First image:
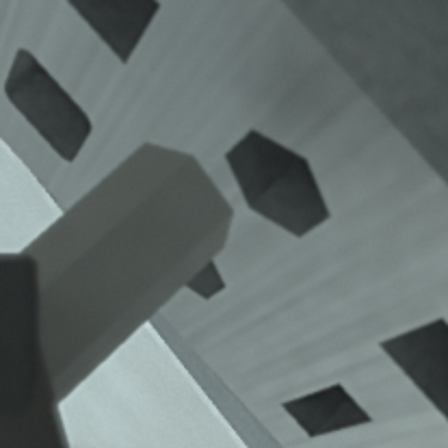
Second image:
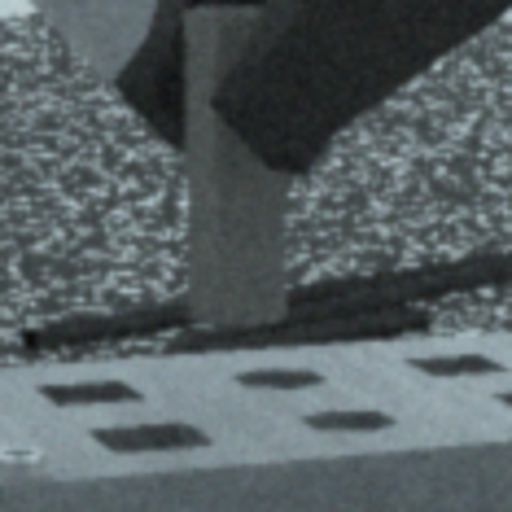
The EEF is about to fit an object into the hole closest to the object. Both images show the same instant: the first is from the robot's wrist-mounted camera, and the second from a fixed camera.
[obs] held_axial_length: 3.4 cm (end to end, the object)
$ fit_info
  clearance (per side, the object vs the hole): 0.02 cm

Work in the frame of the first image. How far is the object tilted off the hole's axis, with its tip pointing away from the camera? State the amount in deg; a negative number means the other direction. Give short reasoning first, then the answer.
If it were straight, the object would be seen about 61° from end-on
It's seen about 61° from end-on
Its rear end leans 61 - 61 = 0°
Final answer: 0

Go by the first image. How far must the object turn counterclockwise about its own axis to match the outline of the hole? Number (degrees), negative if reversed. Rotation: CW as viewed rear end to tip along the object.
-19
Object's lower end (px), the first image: (185, 195)
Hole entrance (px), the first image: (276, 185)
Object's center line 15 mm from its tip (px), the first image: (54, 314)
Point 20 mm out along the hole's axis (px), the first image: (110, 340)
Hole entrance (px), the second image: (279, 378)
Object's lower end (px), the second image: (238, 316)
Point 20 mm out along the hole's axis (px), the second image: (278, 201)
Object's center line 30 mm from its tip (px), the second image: (235, 43)
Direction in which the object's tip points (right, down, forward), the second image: [-0.05, 0.96, 0.26]
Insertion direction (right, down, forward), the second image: [-0.05, 0.96, 0.26]
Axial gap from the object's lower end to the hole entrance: 7.2 mm
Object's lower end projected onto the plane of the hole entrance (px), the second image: (239, 380)
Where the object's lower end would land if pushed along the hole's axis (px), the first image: (243, 142)
